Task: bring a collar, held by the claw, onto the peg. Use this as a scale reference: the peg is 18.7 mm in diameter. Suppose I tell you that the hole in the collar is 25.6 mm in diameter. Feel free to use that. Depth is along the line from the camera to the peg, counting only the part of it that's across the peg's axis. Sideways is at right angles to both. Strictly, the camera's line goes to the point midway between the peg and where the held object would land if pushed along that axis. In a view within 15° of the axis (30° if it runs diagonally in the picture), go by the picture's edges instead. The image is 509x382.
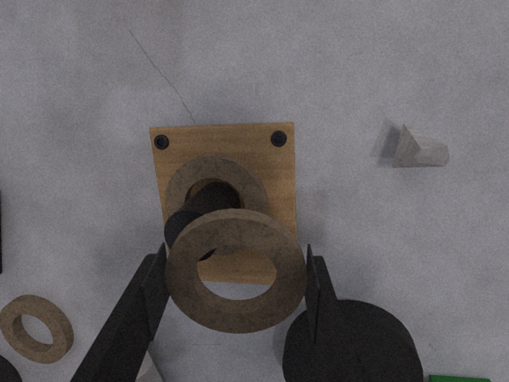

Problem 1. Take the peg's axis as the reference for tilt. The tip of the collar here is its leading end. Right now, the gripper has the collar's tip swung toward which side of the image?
Left

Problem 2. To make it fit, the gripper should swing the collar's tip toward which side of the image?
Right

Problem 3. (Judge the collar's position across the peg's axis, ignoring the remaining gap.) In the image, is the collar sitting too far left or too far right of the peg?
Right

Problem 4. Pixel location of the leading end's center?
(237, 268)

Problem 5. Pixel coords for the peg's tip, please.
(190, 236)

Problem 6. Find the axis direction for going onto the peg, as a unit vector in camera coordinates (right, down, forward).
[0.19, -0.31, 0.93]

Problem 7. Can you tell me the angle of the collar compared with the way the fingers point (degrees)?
0 deg

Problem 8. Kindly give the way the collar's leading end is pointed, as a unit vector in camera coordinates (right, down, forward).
[0.02, -0.40, 0.91]

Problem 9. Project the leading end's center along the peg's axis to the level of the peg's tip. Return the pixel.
(240, 261)

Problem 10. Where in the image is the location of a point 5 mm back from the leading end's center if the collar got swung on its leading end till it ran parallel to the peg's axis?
(233, 277)
